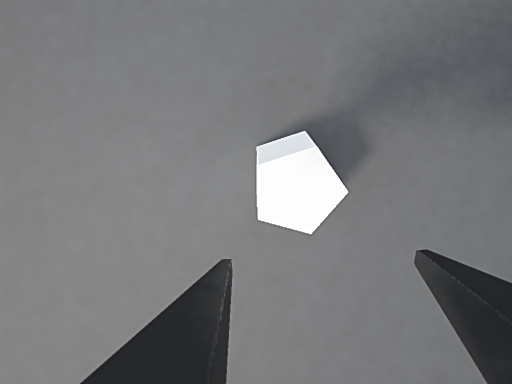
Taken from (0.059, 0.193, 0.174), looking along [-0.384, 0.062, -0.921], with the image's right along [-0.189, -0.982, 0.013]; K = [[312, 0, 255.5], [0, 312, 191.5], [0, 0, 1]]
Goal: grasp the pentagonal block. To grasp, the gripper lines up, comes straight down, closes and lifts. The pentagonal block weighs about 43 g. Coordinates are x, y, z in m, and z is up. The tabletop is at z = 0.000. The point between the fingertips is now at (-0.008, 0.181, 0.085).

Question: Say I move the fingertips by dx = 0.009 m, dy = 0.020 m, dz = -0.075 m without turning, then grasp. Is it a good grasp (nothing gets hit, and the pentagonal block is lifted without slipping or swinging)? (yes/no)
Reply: no
